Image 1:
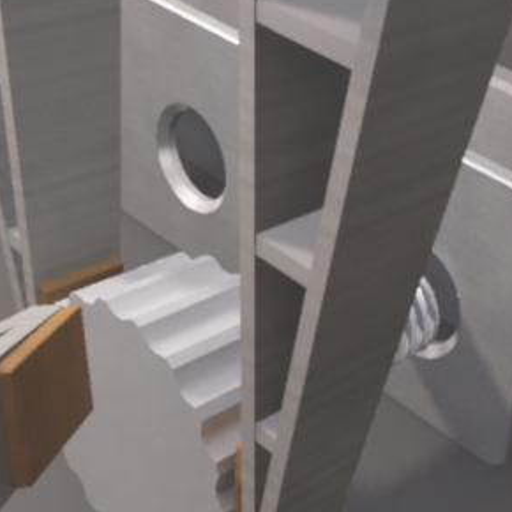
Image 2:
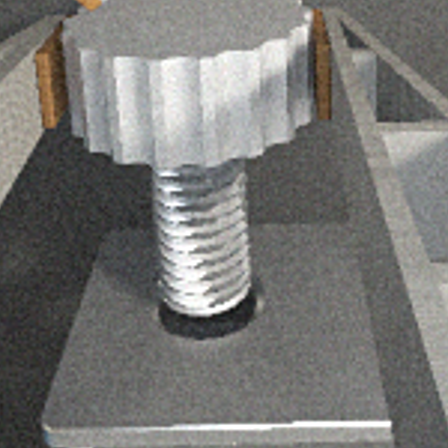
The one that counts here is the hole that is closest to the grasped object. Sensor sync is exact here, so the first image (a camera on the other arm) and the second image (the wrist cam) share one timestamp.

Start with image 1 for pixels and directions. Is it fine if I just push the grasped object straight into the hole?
Yes. It's lined up and straight, so guide it straight in.
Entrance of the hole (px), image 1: (412, 296)
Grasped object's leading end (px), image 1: (403, 302)
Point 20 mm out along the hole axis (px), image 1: (335, 334)
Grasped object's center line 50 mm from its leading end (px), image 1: (185, 410)
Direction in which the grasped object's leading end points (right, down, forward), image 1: [0.66, -0.31, 0.69]
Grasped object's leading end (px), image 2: (204, 285)
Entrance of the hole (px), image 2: (206, 296)
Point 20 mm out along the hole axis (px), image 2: (202, 214)
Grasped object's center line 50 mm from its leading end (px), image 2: (191, 68)
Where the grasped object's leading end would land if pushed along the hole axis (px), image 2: (205, 296)
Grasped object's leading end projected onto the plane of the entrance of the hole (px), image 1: (413, 297)
